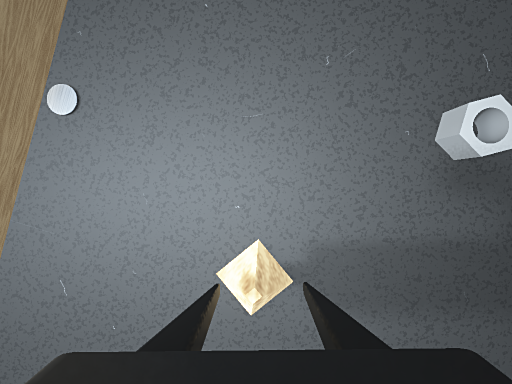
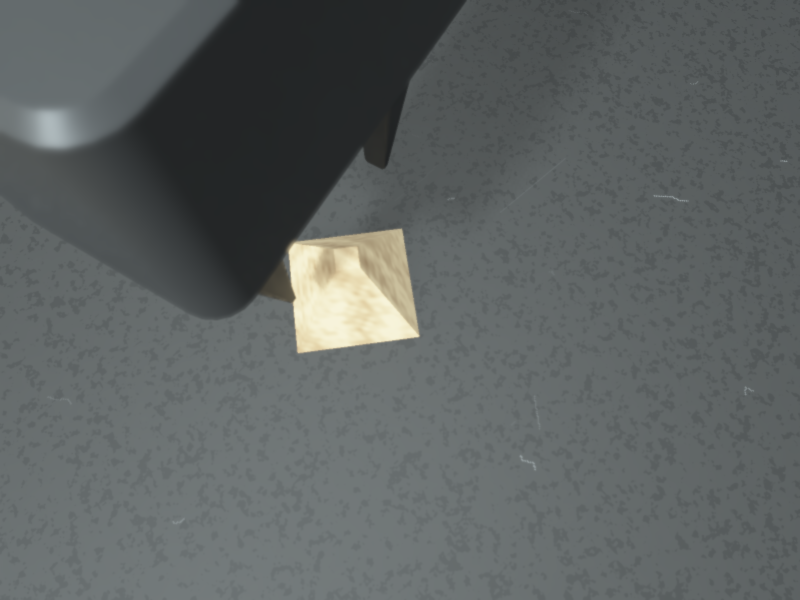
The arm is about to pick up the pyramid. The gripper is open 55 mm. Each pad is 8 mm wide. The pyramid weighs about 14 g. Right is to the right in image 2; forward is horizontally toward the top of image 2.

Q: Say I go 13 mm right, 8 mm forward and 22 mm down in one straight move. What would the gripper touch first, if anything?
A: The pyramid
